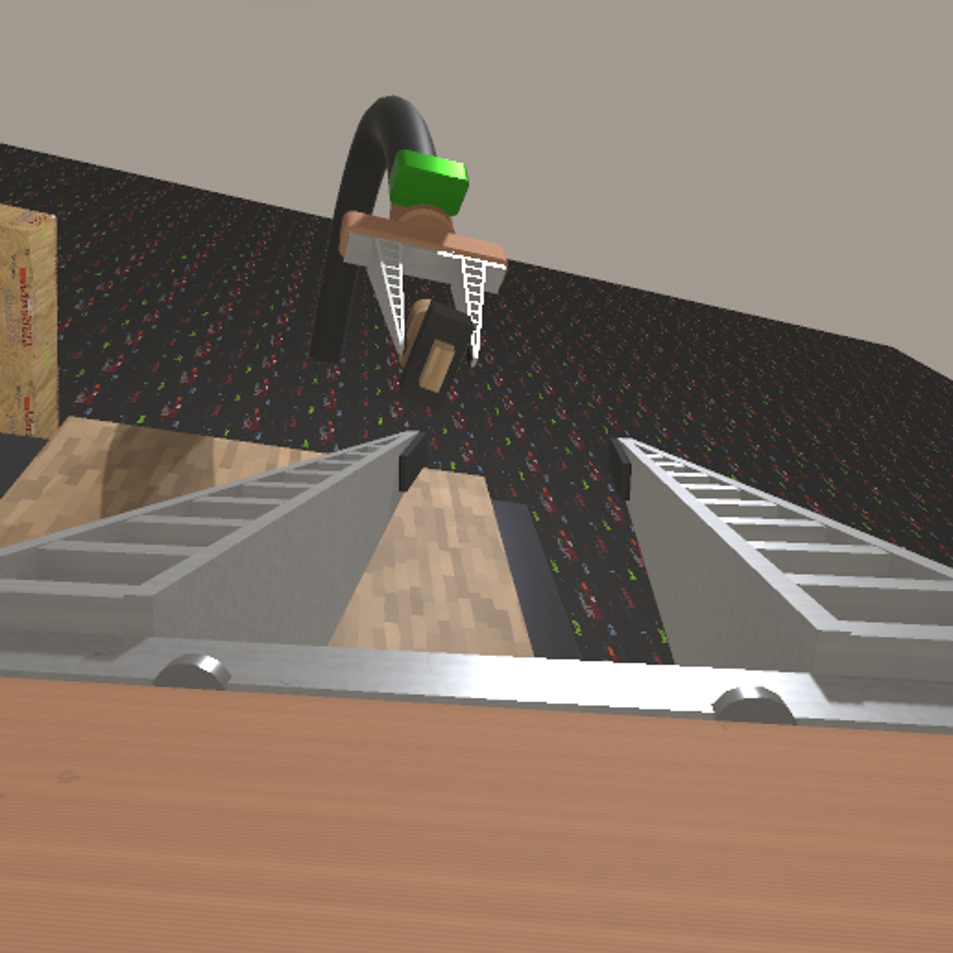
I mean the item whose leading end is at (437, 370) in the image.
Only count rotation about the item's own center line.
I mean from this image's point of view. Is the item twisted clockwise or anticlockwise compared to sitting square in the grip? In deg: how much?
8.5° clockwise
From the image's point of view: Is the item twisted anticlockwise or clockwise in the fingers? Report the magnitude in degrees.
8.5° clockwise
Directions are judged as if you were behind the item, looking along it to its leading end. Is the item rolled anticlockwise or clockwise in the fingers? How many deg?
8.5° anticlockwise
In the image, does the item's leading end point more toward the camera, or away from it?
Toward
